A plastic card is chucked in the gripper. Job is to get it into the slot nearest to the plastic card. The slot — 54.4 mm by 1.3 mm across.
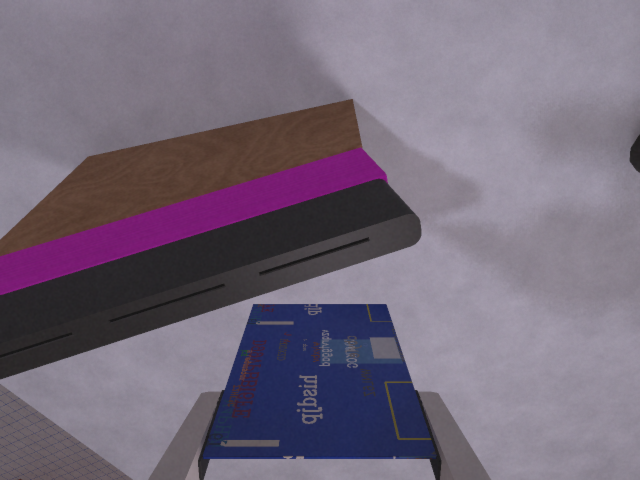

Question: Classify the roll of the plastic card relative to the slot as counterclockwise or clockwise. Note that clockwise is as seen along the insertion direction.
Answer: Clockwise

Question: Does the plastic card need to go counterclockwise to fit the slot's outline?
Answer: Yes

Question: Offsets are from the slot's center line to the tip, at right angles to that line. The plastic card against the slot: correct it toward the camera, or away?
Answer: away

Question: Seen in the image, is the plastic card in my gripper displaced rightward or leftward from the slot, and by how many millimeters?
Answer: Leftward, 5.9 mm

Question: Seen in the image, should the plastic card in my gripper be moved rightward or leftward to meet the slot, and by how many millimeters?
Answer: Rightward, 5.9 mm

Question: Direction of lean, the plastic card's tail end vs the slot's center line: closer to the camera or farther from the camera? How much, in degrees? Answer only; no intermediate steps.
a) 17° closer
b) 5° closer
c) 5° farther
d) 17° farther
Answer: a

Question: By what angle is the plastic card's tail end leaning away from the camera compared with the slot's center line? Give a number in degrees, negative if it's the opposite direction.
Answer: -17

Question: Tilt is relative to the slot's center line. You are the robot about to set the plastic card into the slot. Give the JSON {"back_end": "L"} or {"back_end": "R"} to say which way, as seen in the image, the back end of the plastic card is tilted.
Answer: {"back_end": "L"}

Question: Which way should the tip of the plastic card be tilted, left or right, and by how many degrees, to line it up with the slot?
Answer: Left, 8 degrees

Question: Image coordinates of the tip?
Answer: (319, 304)

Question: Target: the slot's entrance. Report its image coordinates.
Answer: (314, 256)

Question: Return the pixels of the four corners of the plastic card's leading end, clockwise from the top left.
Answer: (256, 303), (382, 303), (382, 305), (256, 305)

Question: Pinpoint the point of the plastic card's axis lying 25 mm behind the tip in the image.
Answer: (319, 333)

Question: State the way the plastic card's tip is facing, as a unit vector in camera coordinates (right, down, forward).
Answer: [0.00, -0.28, 0.96]

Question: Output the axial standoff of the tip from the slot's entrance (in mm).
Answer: 38.3

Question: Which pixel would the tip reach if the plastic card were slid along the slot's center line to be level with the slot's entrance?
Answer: (301, 256)

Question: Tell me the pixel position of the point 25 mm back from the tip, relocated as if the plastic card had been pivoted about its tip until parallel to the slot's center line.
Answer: (335, 346)

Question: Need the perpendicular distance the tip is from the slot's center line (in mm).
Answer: 6.6
